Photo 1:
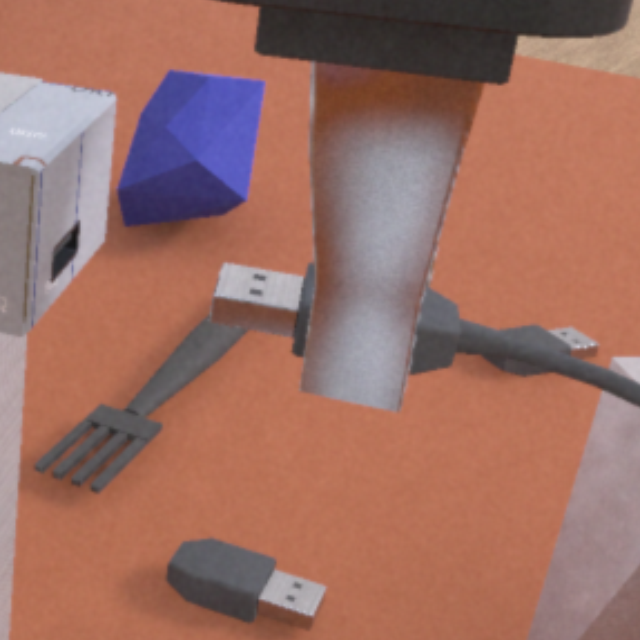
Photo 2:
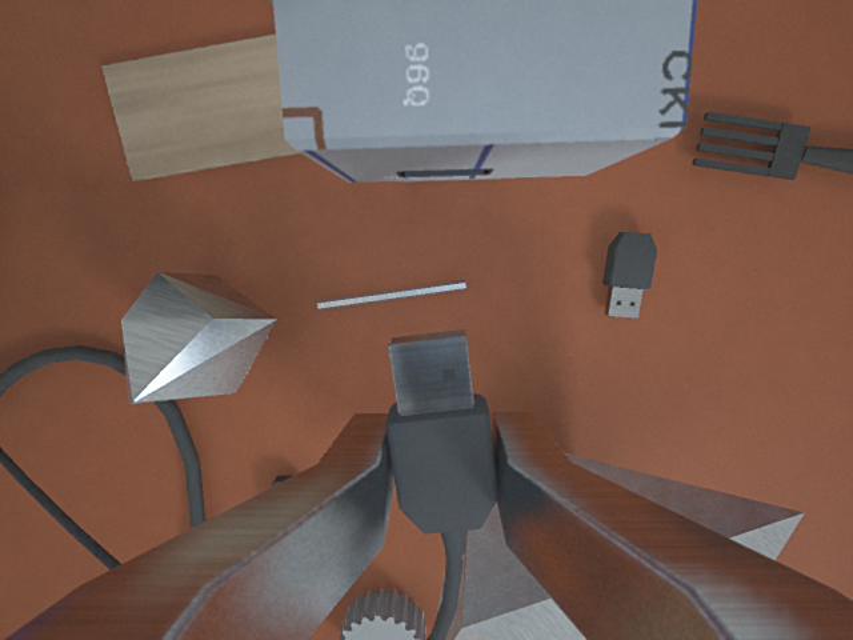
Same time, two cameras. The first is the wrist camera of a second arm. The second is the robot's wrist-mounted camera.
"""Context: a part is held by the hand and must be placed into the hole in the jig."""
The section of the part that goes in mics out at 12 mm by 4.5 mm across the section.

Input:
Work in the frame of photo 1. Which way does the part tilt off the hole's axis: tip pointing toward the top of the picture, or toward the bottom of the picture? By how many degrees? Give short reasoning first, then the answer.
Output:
Tip at (215, 291)
30 mm back along its center line: (430, 331)
If it were straight, that would be at (431, 333)
The difference has a component of 1.8 px toward the top of the picture
At about 7.23 px/mm, that's 1.8 / 7.23 = 0.2 mm
Its back end leans asin(0.2 / 30) = 0° that way
Answer: 0 deg
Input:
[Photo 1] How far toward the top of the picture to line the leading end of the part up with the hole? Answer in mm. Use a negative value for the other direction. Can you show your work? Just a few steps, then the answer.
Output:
Tip at (215, 291), hole at (65, 250)
Gap along the axis ≈ 24.1 mm
Pushed straight in, it lands at (59, 261)
Its miss has a component of 11.7 px toward the bottom of the picture
Scale that way ≈ 6.56 px/mm
Offset = 11.7 / 6.56 = 1.8 mm
Answer: 1.8
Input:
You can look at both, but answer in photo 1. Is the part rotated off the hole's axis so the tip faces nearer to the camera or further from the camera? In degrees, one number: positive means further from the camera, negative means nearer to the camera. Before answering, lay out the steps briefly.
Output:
If it were straight, the part would be seen about 81° from end-on
It's seen about 87° from end-on
Its back end leans 87 - 81 = 6° further from the camera, so its tip points nearer to the camera
Answer: -6
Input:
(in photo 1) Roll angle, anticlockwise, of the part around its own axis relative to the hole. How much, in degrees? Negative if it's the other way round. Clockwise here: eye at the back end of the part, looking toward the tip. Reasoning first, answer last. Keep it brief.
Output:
Across its tip, its midline runs from (213, 305) to (218, 277)
Matched to the hole, that would run from (213, 305) to (218, 277)
So it's rolled about 0°
Answer: 0
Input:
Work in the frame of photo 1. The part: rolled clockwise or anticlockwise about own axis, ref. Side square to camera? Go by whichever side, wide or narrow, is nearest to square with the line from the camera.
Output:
anticlockwise
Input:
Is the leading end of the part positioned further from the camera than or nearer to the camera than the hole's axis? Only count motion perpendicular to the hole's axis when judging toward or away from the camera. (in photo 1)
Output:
nearer
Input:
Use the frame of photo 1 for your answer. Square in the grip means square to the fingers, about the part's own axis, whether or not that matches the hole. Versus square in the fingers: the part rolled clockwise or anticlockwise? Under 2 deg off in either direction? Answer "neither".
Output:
neither
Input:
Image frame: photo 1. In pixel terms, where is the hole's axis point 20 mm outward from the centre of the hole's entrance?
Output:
(193, 275)
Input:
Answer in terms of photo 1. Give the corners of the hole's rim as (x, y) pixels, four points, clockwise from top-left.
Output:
(79, 222), (77, 250), (51, 280), (53, 250)
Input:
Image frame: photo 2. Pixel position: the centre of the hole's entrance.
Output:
(444, 173)
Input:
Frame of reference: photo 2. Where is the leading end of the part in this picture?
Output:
(427, 336)
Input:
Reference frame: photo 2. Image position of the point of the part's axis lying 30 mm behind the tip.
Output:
(449, 504)
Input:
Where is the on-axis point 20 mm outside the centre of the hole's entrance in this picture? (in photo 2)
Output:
(446, 311)
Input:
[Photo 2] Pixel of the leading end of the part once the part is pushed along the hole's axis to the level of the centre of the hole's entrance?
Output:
(423, 174)
